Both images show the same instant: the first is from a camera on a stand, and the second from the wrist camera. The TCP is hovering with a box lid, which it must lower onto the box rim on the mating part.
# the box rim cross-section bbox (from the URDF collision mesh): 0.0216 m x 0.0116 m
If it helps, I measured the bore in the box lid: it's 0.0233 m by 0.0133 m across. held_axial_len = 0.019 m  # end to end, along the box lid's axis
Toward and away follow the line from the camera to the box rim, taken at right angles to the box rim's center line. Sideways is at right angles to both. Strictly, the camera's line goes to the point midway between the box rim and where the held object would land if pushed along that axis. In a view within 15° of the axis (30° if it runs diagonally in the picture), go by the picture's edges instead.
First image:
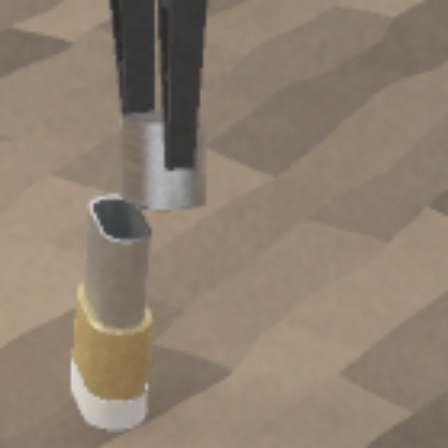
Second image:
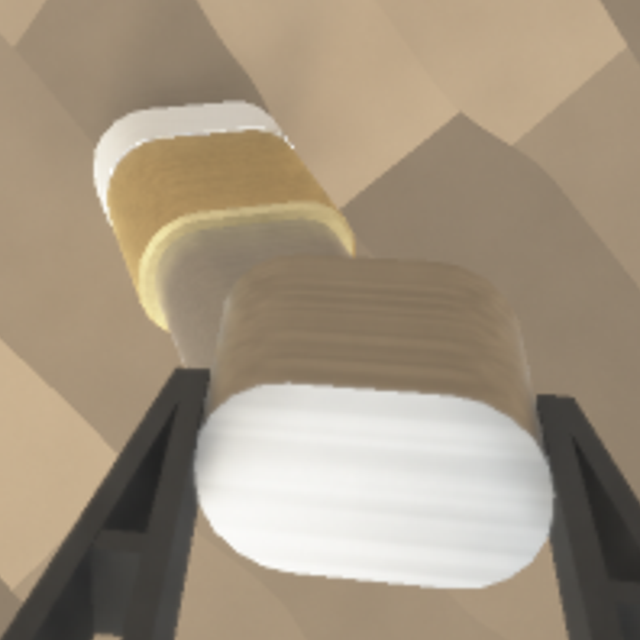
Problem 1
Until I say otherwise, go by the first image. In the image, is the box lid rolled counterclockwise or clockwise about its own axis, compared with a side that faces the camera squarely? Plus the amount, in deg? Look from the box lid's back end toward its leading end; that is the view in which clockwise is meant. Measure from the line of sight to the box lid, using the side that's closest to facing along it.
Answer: 18° counterclockwise
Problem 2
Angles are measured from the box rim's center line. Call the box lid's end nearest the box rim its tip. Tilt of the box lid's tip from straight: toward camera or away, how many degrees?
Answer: Toward, 21°
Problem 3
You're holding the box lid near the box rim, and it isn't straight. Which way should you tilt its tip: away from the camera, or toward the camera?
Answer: away
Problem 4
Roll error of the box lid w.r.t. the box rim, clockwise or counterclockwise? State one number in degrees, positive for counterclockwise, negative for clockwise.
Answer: 2
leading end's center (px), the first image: (163, 201)
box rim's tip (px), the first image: (119, 218)
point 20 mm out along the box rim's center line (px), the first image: (124, 142)
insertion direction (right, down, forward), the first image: [0.02, 0.82, 0.57]
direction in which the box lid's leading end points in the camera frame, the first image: [0.05, 0.97, 0.22]
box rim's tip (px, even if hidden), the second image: (322, 403)
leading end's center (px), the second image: (368, 338)
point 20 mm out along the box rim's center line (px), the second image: (410, 563)
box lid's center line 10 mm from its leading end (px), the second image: (368, 408)
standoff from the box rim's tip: 4.8 mm
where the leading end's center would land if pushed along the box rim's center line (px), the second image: (349, 308)
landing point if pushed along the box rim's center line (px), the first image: (162, 219)
